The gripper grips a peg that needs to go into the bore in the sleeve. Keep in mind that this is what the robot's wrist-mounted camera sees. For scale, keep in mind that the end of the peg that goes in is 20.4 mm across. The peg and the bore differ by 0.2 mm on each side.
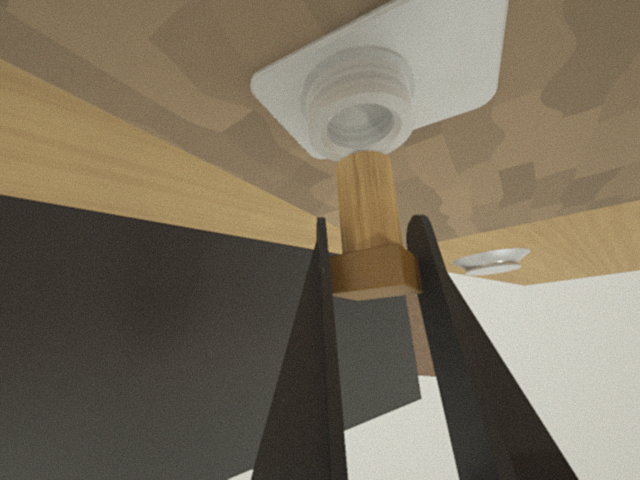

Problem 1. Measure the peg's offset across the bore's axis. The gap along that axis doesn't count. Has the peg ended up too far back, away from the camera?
Yes
